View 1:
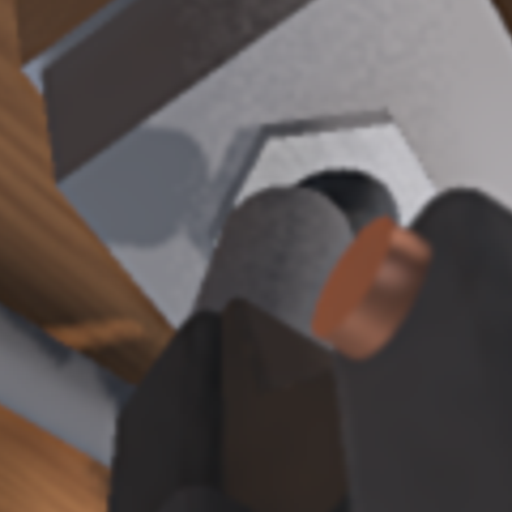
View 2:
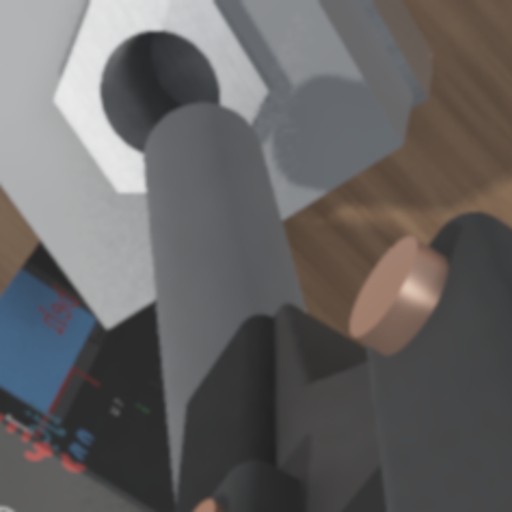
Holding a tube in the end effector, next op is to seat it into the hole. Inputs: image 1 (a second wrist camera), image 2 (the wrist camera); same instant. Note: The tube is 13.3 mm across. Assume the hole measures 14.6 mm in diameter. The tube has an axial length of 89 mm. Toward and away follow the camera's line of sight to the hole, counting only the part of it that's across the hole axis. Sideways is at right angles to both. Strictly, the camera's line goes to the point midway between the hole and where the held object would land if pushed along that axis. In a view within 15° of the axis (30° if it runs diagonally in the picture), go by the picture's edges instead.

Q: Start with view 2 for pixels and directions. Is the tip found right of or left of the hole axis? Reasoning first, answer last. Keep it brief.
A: Tip at x=203, y=161, hole at x=159, y=95
Gap along the axis ≈ 11.8 mm
Pushed straight in, it lands at x=222, y=137
Its miss has a component of 61.1 px right
Scale that way ≈ 8.31 px/mm
Offset = 61.1 / 8.31 = 7.4 mm
=> Right
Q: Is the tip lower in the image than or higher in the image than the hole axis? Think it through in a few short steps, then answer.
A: Tip at x=203, y=161, hole at x=159, y=95
Gap along the axis ≈ 11.8 mm
Pushed straight in, it lands at x=222, y=137
Its miss has a component of 39.5 px down in the image
Scale that way ≈ 8.72 px/mm
Offset = 39.5 / 8.72 = 4.5 mm
=> Lower
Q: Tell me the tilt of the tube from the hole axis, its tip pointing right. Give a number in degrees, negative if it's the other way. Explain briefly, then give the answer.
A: Tip at x=203, y=161
30 mm back along its center line: x=229, y=302
If it were straight, that would be at x=140, y=244
The difference has a component of 83.3 px right
At about 10.83 px/mm, that's 83.3 / 10.83 = 7.7 mm
Its back end leans asin(7.7 / 30) = 15° that way, so its tip points left
=> -15
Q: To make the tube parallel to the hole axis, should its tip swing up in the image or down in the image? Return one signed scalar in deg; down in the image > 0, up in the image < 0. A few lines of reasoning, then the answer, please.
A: Tip at x=203, y=161
30 mm back along its center line: x=229, y=302
If it were straight, that would be at x=140, y=244
The difference has a component of 59.4 px down in the image
At about 10.65 px/mm, that's 59.4 / 10.65 = 5.6 mm
Its back end leans asin(5.6 / 30) = 11° that way, so its tip points up in the image
=> 11
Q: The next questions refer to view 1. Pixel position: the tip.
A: x=286, y=252
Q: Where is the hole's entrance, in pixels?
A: x=333, y=232
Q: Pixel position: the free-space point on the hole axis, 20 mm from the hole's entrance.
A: x=376, y=331
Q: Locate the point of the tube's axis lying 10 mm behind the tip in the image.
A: x=277, y=287
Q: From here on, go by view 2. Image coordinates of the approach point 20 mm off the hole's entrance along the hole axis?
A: x=117, y=134
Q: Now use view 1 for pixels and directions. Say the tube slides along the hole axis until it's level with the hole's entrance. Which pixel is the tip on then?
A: x=265, y=197
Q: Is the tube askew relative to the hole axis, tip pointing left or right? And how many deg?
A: Right, 10°
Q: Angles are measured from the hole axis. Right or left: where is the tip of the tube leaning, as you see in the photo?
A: right
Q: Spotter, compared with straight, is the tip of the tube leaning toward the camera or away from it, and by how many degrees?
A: Away from the camera, 16°
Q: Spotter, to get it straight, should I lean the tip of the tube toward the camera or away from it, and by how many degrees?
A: Toward the camera, 16°
